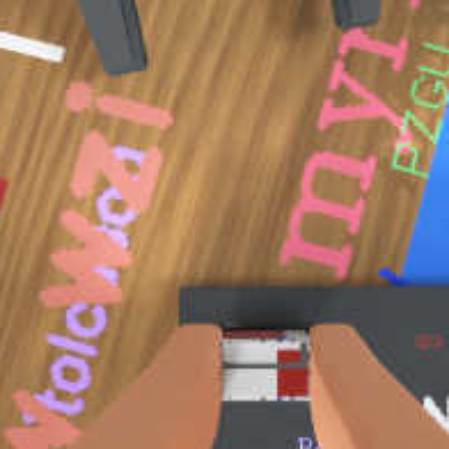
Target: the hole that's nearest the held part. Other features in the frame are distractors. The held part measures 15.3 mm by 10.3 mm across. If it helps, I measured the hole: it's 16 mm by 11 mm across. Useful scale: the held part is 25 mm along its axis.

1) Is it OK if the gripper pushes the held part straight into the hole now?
Yes. It's lined up and straight, so guide it straight in.
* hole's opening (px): [266, 355]
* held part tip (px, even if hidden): [265, 356]
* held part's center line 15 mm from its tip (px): [265, 364]
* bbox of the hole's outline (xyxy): [226, 328, 306, 382]
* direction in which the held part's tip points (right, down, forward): [-0.01, 0.05, 1.00]
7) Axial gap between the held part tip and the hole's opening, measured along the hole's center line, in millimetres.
Can't tell exactly from nearly end-on: about 0 to 13 mm. A look from the side would settle it.
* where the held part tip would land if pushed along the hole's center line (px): [265, 355]
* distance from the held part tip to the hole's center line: 0 mm
